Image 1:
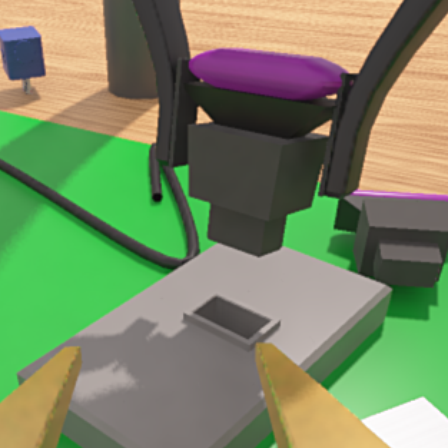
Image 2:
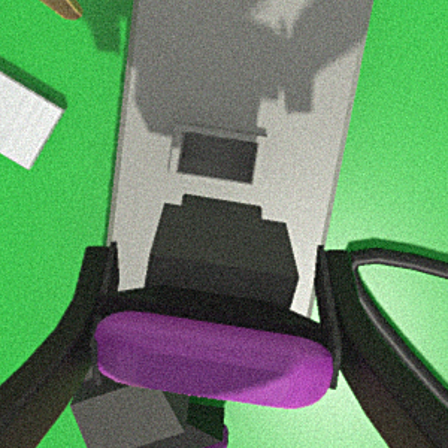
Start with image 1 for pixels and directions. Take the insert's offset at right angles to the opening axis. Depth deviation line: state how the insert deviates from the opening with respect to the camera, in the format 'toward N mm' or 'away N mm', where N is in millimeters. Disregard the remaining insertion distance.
away 8.9 mm
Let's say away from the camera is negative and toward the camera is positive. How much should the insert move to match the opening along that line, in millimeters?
+8.9 mm
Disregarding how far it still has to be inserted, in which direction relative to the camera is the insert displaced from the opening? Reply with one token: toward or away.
away
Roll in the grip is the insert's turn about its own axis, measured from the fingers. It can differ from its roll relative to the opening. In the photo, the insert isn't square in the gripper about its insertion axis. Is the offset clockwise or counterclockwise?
Clockwise
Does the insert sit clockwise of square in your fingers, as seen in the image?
Yes
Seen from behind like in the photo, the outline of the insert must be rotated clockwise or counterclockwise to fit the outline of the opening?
counterclockwise
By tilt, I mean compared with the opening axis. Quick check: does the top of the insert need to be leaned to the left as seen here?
Yes.
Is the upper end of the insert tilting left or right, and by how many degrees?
Right, 3 degrees
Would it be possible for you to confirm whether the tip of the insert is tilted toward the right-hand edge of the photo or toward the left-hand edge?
It is tilted toward the left-hand edge.
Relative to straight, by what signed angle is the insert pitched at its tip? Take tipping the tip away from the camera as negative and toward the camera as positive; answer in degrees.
+11°
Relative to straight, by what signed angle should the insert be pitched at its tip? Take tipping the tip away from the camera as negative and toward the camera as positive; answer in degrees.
-11°
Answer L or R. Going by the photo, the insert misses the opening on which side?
R
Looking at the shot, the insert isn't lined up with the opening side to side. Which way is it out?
Right
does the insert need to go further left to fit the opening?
yes
